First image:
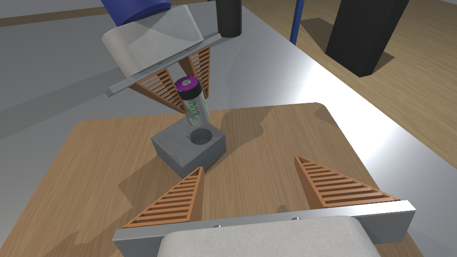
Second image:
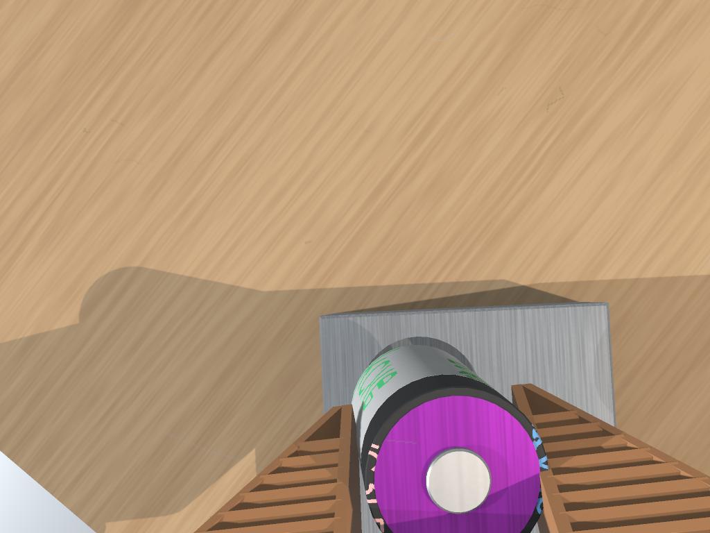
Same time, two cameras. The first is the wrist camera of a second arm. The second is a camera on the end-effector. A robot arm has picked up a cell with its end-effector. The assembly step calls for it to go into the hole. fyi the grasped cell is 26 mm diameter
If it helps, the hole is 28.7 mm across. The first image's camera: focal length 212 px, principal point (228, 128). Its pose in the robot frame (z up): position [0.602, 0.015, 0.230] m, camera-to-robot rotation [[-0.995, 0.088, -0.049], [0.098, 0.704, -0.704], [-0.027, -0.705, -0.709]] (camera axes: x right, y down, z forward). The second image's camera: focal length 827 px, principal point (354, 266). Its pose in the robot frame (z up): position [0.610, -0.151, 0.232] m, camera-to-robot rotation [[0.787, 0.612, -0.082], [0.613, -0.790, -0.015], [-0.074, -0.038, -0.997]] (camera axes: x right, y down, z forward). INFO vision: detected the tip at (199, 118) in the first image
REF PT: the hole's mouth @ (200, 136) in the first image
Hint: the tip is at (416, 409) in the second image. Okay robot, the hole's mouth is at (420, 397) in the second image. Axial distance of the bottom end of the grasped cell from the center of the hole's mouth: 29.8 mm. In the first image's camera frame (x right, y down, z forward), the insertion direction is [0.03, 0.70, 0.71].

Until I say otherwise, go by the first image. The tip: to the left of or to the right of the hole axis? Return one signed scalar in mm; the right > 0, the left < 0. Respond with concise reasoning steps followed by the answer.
Tip at (199, 118), hole at (200, 136)
Gap along the axis ≈ 29.8 mm
Pushed straight in, it lands at (202, 136)
Its miss has a component of 1.1 px to the right
Scale that way ≈ 0.8 px/mm
Offset = 1.1 / 0.8 = 1.4 mm
Final answer: 1.4
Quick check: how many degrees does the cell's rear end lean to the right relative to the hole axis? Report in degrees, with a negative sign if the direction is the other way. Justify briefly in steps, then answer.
Tip at (199, 118)
50 mm back along its center line: (186, 83)
If it were straight, that would be at (192, 81)
The difference has a component of 6.7 px to the left
At about 1.02 px/mm, that's 6.7 / 1.02 = 6.6 mm
Its rear end leans asin(6.6 / 50) = 8° that way, so its tip points to the right
Final answer: -8
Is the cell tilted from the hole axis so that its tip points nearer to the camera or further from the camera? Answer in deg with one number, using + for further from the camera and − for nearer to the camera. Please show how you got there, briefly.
If it were straight, the cell would be seen about 48° from end-on
It's seen about 48° from end-on
Its rear end leans 48 - 48 = 0°
Final answer: 0
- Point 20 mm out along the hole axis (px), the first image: (198, 124)
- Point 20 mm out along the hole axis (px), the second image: (420, 408)
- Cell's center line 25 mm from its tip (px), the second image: (433, 438)
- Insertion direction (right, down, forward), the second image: [0.07, 0.04, 1.00]
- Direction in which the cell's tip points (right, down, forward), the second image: [-0.04, -0.02, 1.00]
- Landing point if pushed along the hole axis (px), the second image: (416, 392)
